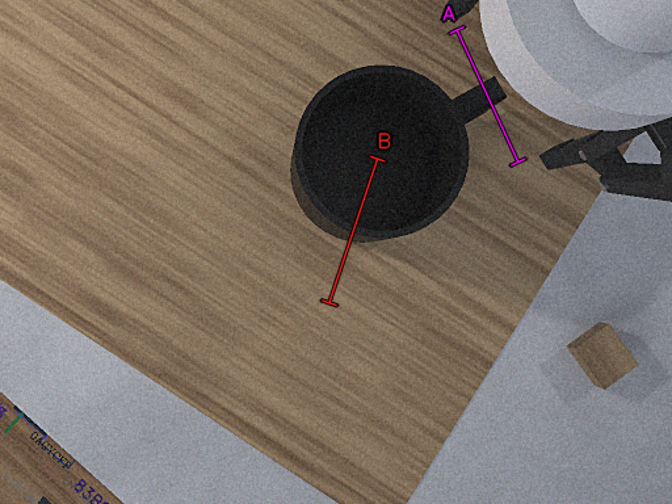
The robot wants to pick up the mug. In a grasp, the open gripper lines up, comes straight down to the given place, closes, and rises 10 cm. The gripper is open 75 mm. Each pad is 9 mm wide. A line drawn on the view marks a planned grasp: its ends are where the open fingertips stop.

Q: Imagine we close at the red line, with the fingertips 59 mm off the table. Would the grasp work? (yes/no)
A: yes
